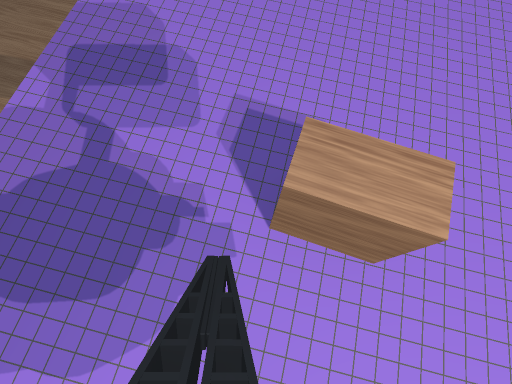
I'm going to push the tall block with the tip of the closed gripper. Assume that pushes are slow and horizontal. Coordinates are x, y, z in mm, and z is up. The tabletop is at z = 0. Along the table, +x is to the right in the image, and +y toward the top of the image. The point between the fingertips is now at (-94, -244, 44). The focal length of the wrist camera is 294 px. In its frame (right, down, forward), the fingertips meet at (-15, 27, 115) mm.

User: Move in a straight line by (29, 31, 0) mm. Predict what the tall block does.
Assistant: It slides, and turns clockwise by about 15° (seen from above).

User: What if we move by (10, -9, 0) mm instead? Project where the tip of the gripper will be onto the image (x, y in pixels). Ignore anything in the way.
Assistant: (244, 286)

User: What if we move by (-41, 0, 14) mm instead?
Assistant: (93, 255)
